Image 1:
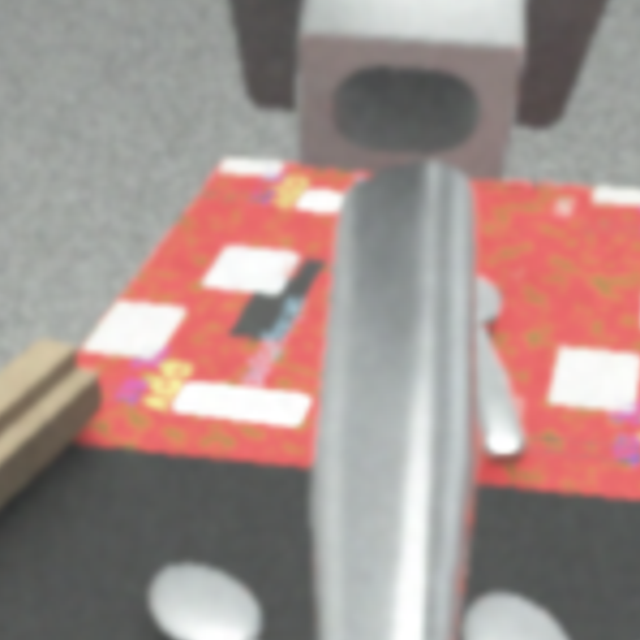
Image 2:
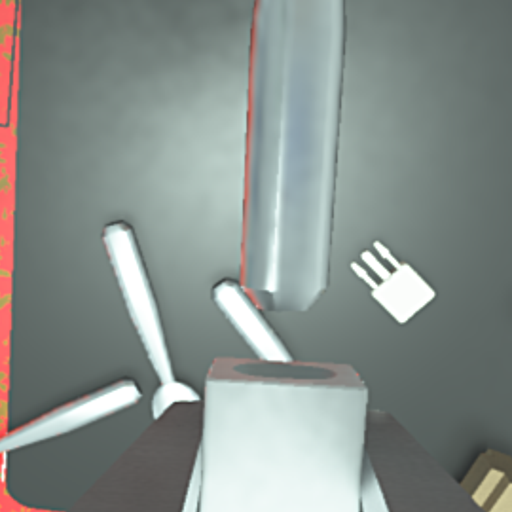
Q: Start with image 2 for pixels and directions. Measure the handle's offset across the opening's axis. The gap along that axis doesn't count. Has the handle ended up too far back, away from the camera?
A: Yes

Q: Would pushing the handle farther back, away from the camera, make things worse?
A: Yes

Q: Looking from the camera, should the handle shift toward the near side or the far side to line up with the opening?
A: Near side

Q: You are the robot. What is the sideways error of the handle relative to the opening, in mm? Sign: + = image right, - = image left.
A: -1 mm

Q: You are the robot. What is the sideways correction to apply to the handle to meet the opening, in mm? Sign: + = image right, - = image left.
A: +1 mm

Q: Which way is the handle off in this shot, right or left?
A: It's off to the left.

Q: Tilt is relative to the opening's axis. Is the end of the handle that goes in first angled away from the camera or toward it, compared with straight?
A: away
